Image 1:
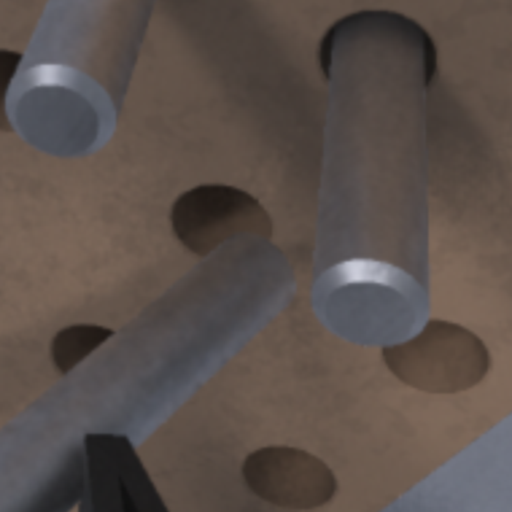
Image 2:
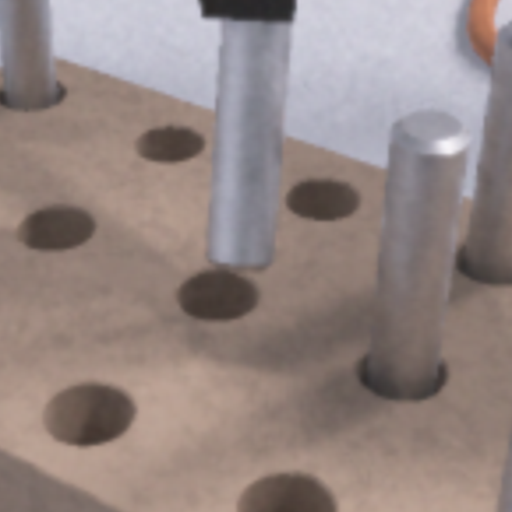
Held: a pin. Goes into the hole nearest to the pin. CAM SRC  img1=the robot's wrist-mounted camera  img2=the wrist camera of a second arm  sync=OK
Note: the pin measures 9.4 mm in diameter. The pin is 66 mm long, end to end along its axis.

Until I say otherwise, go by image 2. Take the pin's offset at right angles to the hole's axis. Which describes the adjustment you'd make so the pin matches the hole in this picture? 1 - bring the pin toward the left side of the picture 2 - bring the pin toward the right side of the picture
1
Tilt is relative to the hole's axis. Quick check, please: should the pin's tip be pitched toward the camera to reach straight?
No
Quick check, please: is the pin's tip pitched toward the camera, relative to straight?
Yes
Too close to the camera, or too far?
Too close.
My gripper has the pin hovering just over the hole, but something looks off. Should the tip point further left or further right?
Further right.
